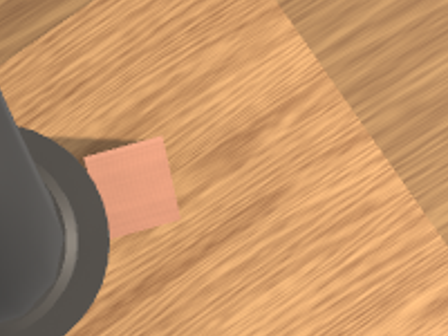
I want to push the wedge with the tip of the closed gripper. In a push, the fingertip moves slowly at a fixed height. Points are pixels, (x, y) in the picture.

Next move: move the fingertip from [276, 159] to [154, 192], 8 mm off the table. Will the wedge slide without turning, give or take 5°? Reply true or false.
false
